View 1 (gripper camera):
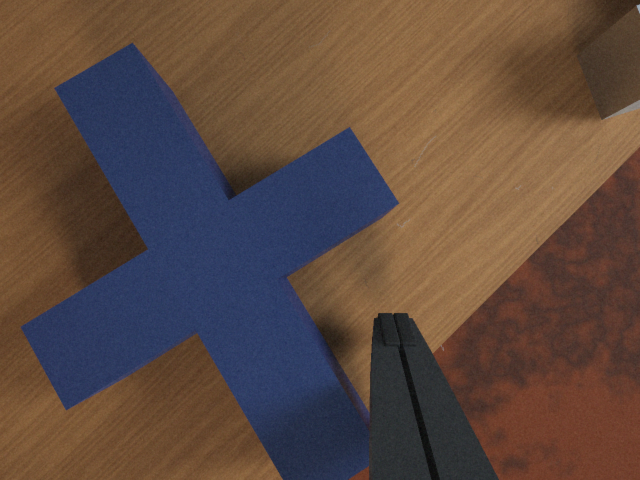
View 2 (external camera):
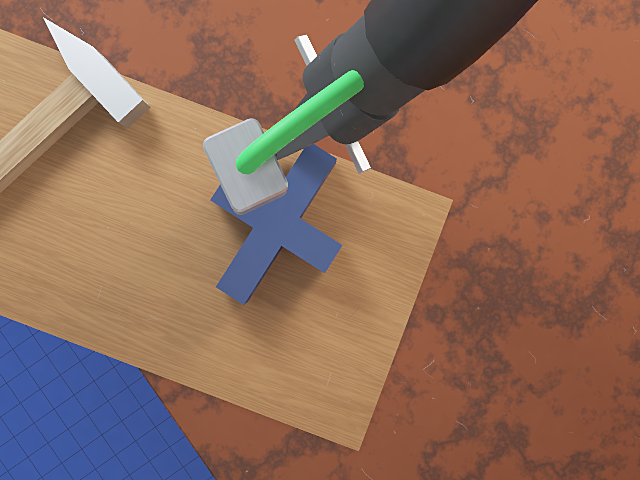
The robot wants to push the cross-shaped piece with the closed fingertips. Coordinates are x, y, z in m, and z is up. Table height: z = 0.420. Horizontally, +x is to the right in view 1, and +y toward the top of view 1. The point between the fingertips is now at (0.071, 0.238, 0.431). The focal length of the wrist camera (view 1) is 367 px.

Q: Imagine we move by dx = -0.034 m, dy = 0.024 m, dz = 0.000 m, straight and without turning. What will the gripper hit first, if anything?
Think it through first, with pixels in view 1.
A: Path of the gripper's tip: (391, 326) to (293, 256)
Height above the table: 0.011 m to 0.011 m
After 0.010 m, a finger hits the cross-shaped piece at (340, 384).
Answer: The cross-shaped piece
